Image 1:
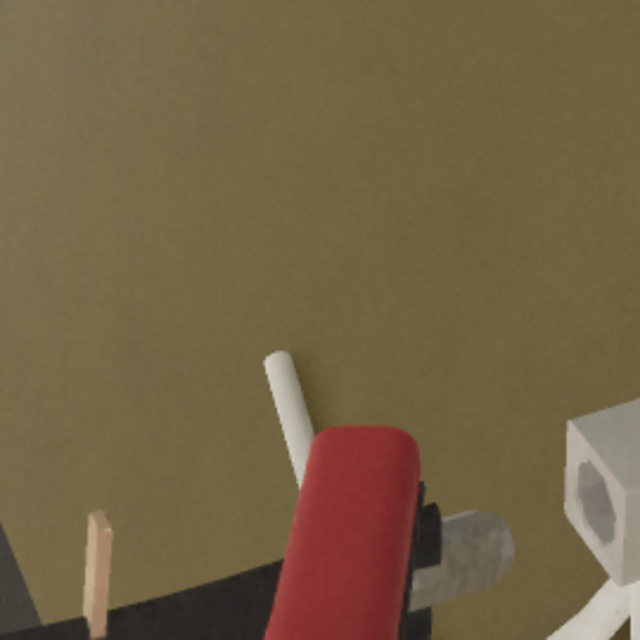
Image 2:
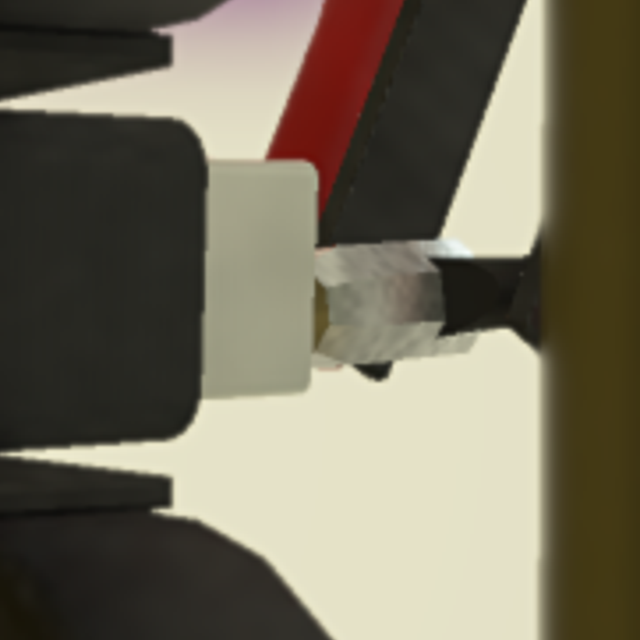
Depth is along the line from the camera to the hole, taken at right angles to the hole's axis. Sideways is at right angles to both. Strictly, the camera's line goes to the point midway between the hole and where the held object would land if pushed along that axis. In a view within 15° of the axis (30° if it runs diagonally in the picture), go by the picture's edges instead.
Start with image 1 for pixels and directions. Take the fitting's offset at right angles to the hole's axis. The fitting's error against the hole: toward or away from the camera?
Away

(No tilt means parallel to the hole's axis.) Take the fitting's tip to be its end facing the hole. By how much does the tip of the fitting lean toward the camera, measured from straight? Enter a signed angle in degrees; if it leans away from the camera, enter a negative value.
-6°

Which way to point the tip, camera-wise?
Toward the camera.

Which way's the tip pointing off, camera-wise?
Away from the camera.
